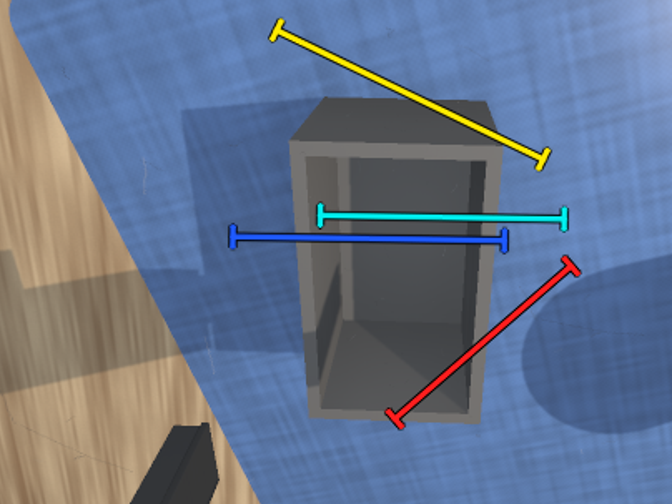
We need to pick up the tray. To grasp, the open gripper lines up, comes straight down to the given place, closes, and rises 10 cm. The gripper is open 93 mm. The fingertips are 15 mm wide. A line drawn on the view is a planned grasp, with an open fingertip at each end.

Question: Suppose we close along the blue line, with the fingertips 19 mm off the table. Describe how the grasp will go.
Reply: It's held firmly, and lifts cleanly.
